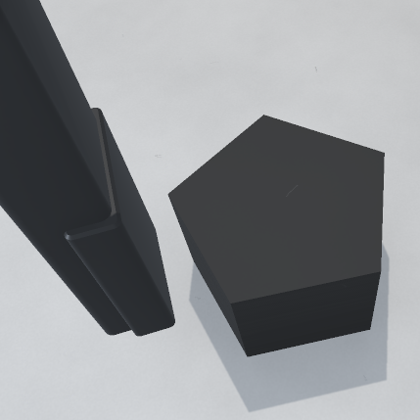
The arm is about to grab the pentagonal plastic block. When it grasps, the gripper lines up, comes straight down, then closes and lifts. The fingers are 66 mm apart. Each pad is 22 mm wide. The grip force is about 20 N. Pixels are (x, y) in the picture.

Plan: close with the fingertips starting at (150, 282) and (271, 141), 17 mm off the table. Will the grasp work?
Yes.
